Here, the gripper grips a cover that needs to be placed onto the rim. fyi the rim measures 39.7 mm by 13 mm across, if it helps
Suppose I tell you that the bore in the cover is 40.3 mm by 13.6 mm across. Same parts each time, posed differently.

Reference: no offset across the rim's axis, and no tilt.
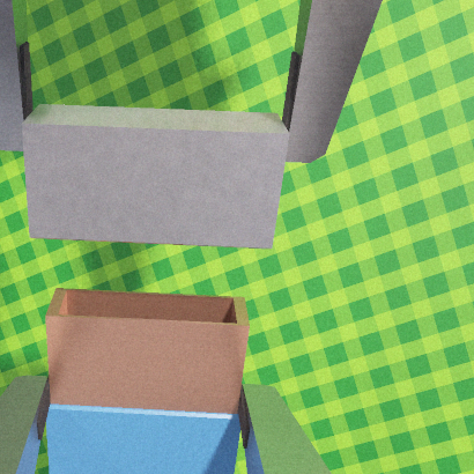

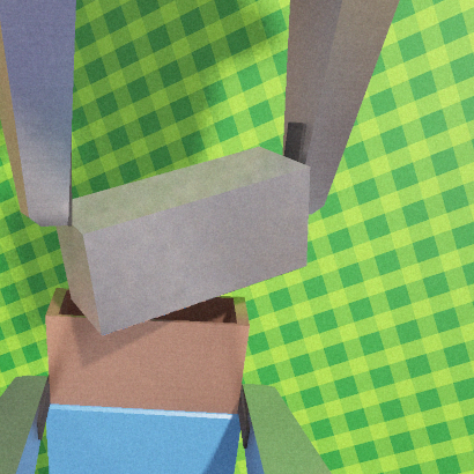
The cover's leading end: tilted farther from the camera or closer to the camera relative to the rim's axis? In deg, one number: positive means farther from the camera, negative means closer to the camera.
3
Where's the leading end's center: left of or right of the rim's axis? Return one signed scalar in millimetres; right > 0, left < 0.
8
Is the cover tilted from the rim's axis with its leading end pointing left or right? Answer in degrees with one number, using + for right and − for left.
9
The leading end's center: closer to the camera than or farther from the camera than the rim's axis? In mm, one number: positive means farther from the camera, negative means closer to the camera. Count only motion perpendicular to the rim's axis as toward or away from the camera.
-1
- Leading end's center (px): (188, 284)

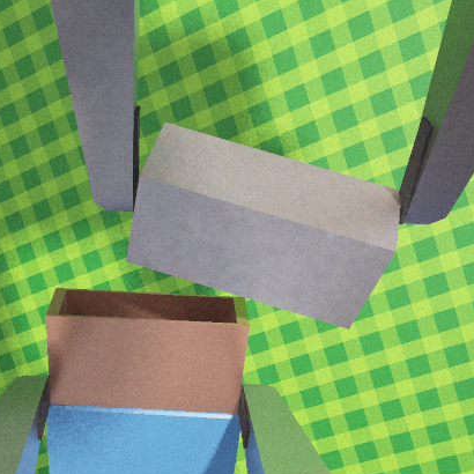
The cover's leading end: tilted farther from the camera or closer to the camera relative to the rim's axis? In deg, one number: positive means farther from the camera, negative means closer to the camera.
20
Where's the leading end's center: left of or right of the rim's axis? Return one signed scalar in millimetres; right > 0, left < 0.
18
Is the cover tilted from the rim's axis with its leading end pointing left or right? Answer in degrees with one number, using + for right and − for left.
-8
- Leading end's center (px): (244, 267)

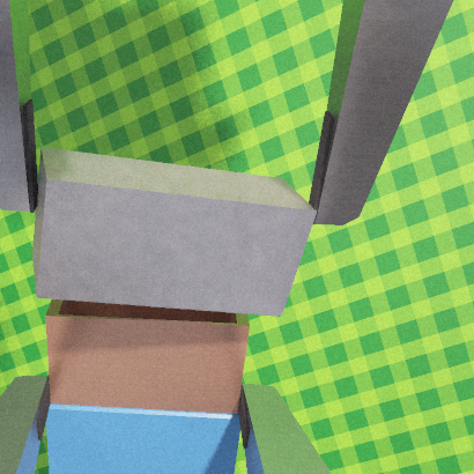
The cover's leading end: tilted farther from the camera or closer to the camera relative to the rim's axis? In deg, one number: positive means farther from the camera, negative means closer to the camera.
0
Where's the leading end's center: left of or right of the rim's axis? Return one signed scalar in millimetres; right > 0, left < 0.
1
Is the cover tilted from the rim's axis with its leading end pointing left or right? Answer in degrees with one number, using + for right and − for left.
-8
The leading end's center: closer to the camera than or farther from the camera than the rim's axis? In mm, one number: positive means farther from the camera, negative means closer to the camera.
-12
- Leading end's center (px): (155, 286)

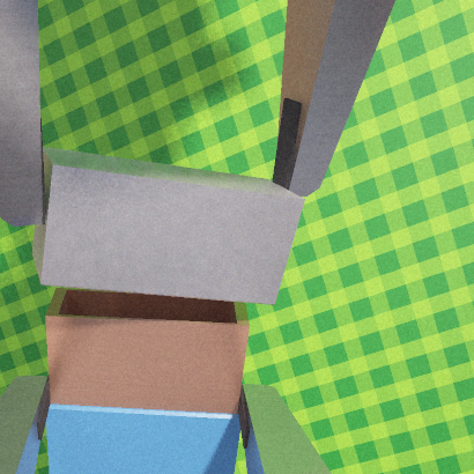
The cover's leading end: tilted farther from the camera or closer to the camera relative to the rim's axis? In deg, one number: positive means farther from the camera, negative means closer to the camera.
-6
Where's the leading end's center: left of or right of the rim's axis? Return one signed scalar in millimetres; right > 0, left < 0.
1
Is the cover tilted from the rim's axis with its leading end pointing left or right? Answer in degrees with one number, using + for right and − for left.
-8
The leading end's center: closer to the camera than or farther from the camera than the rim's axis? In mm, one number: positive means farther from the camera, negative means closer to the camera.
-7
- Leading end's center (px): (152, 280)

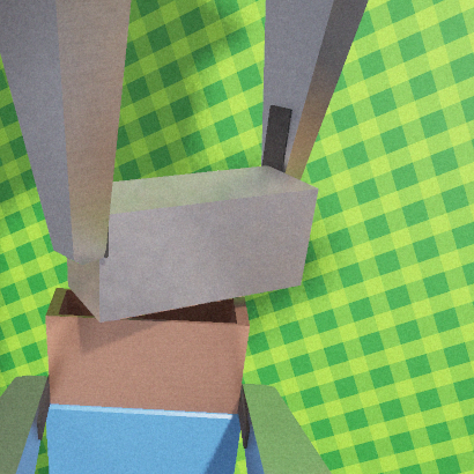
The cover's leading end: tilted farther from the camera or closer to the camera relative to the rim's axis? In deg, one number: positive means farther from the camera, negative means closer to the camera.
0
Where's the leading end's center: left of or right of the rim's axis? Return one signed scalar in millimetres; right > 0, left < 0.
7
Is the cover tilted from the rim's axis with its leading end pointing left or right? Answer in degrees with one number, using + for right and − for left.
0
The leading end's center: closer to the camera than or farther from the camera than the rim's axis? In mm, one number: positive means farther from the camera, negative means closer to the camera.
0
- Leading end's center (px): (185, 287)

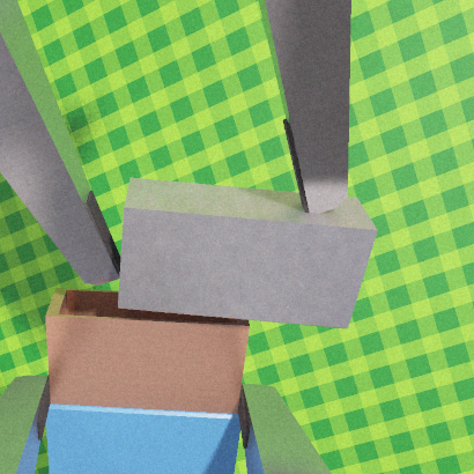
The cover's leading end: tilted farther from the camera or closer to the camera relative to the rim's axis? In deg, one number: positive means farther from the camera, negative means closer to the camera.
1
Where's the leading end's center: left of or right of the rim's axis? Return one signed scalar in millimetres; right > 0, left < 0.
16
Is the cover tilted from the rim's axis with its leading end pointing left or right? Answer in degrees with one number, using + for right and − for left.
-3
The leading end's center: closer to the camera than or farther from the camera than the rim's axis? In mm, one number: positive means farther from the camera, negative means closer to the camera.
-1
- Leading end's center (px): (230, 299)

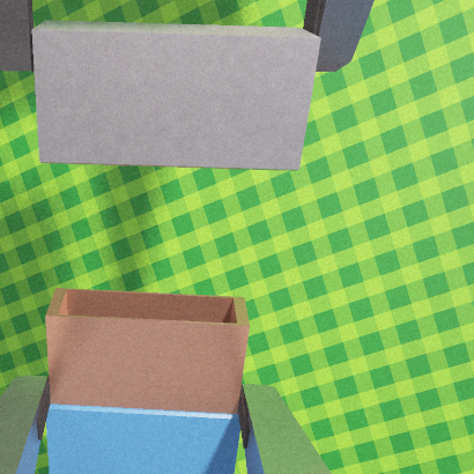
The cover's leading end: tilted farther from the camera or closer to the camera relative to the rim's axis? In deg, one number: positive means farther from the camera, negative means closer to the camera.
0
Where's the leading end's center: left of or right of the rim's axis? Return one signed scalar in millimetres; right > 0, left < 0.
2
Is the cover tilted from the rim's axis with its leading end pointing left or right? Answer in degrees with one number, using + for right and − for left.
0
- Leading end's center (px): (168, 154)
